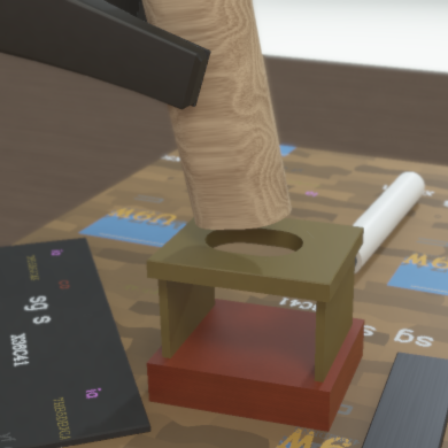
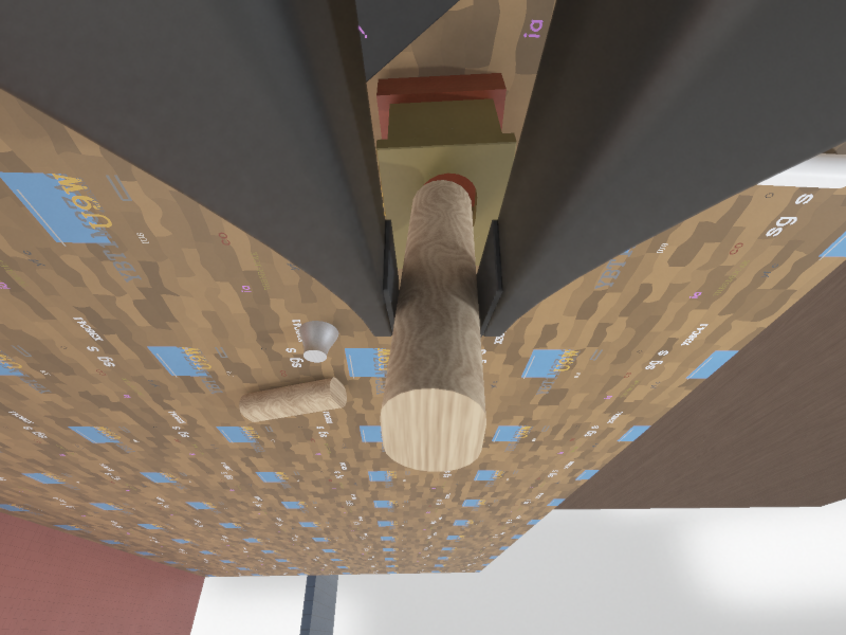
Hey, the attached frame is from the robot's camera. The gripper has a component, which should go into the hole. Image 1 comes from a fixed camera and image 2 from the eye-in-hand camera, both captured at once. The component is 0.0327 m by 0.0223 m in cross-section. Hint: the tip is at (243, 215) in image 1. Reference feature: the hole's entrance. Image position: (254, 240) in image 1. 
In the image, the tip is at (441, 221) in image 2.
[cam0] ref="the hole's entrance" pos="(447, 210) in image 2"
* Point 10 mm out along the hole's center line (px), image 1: (253, 212)
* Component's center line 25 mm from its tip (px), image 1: (227, 142)
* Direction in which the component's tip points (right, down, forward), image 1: [0.16, 0.89, 0.43]
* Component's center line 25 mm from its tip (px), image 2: (439, 258)
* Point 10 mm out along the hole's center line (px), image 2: (449, 226)
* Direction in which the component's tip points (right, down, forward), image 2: [0.05, -0.68, 0.73]
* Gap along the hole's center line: 1.00 cm
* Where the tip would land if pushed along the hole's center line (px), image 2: (440, 204)
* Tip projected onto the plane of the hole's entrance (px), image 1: (243, 243)
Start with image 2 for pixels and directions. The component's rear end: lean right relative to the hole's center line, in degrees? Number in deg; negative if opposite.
-3
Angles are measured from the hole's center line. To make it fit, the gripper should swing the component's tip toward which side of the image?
Left
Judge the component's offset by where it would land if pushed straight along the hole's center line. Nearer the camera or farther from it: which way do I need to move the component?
Farther from it.
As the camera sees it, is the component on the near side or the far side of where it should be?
the near side
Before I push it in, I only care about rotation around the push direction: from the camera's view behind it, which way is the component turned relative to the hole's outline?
Clockwise
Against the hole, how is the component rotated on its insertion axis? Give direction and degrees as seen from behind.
Clockwise 2°
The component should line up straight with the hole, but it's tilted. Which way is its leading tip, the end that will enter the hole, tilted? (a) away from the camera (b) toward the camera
a
